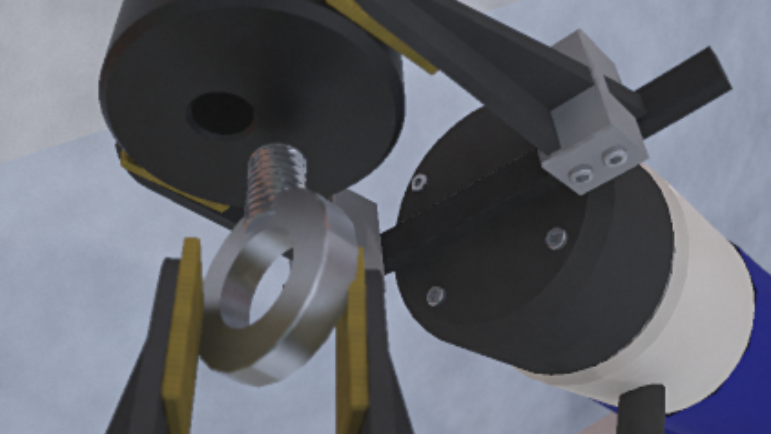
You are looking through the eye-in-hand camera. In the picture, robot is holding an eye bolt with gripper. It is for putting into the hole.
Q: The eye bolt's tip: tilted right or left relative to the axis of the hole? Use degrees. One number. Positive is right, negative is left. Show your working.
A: Tip at (277, 162)
30 mm back along its center line: (269, 306)
If it were straight, that would be at (266, 315)
The difference has a component of 1.6 px right
At about 6.75 px/mm, that's 1.6 / 6.75 = 0.2 mm
Its rear end leans asin(0.2 / 30) = 0° that way
Answer: 0
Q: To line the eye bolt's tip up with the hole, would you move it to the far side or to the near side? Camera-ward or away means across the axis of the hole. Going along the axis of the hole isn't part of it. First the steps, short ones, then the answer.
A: Tip at (277, 162), hole at (221, 117)
Gap along the axis ≈ 5.4 mm
Pushed straight in, it lands at (279, 139)
Its miss has a component of 15.0 px to the far side
Scale that way ≈ 3.83 px/mm
Offset = 15.0 / 3.83 = 3.9 mm
Answer: near side
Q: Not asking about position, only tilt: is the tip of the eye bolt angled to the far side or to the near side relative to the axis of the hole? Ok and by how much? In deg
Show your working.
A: Tip at (277, 162)
30 mm back along its center line: (269, 306)
If it were straight, that would be at (266, 315)
The difference has a component of 8.5 px to the near side
At about 3.25 px/mm, that's 8.5 / 3.25 = 2.6 mm
Its rear end leans asin(2.6 / 30) = 5° that way, so its tip points to the far side
Answer: 5° to the far side
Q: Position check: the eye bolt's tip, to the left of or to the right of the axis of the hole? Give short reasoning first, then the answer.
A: Tip at (277, 162), hole at (221, 117)
Gap along the axis ≈ 5.4 mm
Pushed straight in, it lands at (279, 139)
Its miss has a component of 59.7 px right
Scale that way ≈ 5.72 px/mm
Offset = 59.7 / 5.72 = 10.4 mm
Answer: right
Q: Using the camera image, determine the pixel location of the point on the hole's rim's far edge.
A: (220, 138)
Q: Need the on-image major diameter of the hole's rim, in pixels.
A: 63
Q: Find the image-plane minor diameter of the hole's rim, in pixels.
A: 42
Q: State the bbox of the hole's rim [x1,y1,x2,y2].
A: [190, 95, 253, 138]
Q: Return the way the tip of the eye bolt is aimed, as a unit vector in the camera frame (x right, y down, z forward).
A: [0.04, -0.68, 0.73]
